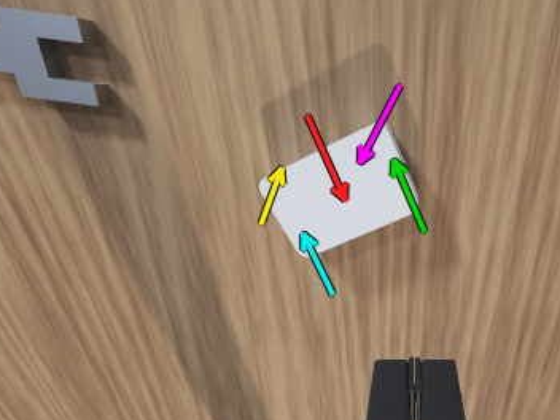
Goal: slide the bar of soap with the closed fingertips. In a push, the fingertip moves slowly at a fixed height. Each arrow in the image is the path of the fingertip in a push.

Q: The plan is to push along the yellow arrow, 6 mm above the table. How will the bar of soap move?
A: It slides, and turns clockwise by about 30° (seen from above).
